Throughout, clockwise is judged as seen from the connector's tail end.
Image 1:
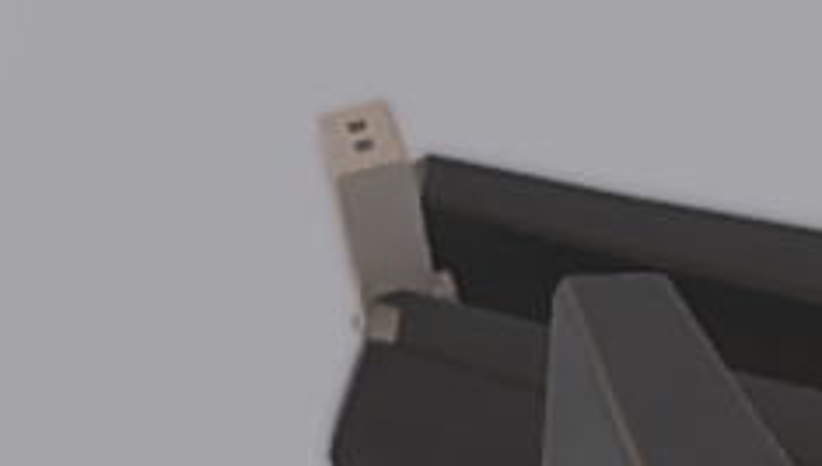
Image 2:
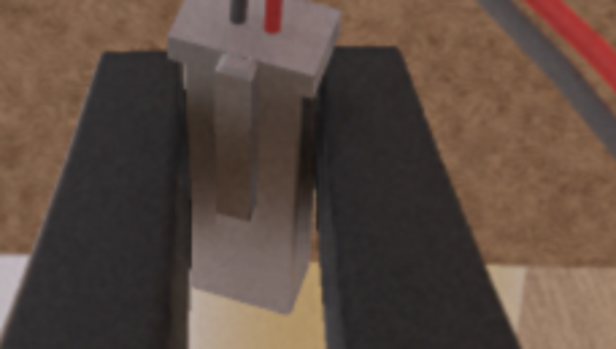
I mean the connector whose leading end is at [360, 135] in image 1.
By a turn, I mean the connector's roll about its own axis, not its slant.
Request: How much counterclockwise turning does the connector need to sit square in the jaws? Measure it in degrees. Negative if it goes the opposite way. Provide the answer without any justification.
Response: 20
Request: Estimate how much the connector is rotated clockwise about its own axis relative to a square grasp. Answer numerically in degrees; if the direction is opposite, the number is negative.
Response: 20
